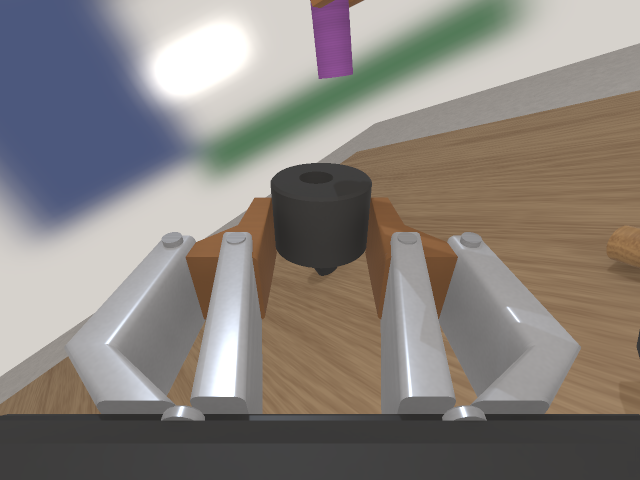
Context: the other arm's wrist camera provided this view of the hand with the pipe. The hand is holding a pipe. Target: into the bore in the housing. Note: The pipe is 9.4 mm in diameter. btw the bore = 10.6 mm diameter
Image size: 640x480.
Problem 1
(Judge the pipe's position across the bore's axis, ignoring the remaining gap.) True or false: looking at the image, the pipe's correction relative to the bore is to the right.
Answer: False

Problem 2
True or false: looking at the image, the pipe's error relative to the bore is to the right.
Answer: True

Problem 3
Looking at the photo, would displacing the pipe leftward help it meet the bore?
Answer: Yes

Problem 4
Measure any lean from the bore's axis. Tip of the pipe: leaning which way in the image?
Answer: Right

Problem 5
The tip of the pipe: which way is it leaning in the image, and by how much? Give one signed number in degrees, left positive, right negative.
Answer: -6.8°

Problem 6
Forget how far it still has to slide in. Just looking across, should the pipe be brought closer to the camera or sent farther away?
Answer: closer

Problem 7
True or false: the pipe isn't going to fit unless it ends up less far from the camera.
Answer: True

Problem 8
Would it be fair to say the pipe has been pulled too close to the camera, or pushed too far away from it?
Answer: pushed
